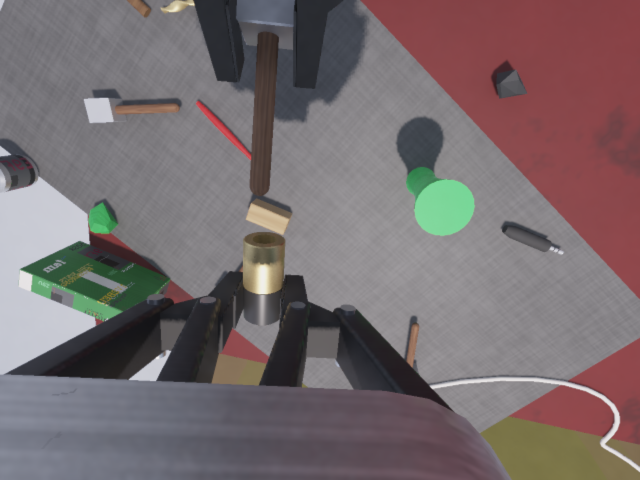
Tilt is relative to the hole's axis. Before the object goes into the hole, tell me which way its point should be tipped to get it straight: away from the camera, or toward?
Away

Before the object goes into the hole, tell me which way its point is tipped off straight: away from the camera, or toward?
Toward

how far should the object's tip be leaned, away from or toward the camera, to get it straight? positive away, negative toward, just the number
+15°

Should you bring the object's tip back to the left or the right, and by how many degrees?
The right, 2°

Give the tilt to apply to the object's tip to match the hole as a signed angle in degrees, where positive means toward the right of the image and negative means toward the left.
+2°

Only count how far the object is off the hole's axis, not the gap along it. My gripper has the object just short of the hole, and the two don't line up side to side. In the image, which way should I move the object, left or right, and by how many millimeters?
Right, 2.1 mm

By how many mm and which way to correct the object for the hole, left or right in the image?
2.1 mm right

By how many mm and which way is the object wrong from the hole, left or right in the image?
2.1 mm left
